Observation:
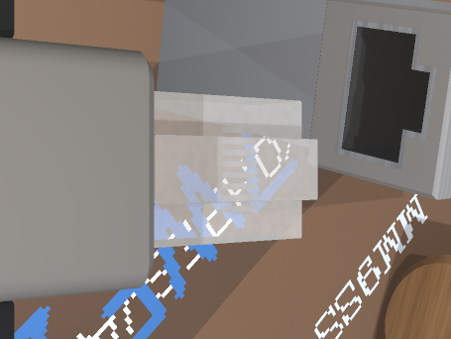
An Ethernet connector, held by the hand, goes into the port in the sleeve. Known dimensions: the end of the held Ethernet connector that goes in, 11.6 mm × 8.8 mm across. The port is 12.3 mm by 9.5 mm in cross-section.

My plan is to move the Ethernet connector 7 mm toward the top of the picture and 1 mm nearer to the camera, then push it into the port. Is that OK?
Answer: No. Tilt the Ethernet connector's rear end 2.0° toward the bottom of the picture and 10.0° nearer to the camera, pivoting on its tip. Twist it 11.9° clockwise, as seen from its rear end. Then make that move, and slide it straight in.
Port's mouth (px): (377,93)
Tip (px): (281,169)
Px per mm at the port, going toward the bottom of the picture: 10.3
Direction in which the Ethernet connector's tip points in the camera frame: [0.73, 0.00, 0.68]
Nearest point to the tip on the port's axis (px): (289,89)
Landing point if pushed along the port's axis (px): (368,164)
